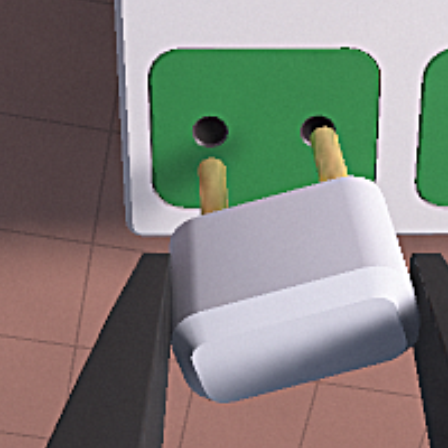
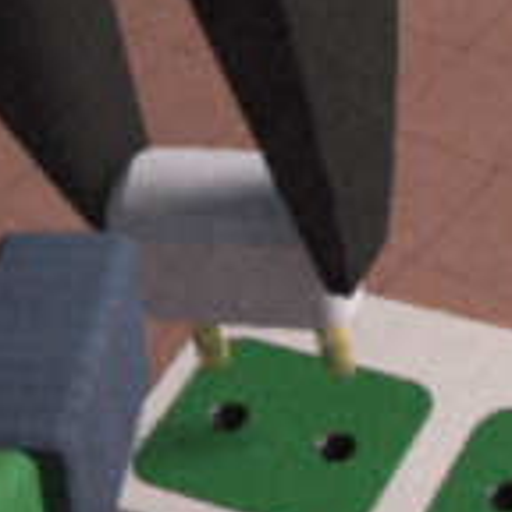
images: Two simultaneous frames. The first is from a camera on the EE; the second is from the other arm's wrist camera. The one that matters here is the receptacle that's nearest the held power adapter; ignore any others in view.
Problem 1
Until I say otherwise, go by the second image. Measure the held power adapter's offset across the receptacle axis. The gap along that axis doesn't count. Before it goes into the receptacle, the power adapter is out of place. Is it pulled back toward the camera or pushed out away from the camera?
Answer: Pushed out
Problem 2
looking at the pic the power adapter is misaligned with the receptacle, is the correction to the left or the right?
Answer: to the left
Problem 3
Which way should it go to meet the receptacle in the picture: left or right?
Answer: Left
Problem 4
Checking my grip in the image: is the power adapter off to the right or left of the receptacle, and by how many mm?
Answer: Right, 2 mm
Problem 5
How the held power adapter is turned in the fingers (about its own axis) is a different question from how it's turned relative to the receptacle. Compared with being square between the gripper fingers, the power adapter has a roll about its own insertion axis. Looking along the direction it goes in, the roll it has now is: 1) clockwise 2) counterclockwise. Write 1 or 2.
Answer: 2
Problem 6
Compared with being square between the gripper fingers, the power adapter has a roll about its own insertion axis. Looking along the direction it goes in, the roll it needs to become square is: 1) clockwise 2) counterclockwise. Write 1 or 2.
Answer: 1
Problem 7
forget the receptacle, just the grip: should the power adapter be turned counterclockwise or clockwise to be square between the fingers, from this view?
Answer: clockwise
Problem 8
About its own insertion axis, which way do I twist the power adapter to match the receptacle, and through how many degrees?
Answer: Clockwise, through 16 degrees.
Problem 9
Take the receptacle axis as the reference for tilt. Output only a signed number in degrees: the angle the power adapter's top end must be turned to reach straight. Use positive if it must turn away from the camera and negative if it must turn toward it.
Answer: 7
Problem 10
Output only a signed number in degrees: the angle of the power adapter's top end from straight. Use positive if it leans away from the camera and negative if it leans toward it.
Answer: -7
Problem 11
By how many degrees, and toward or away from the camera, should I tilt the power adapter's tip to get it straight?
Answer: 7 degrees, toward the camera.
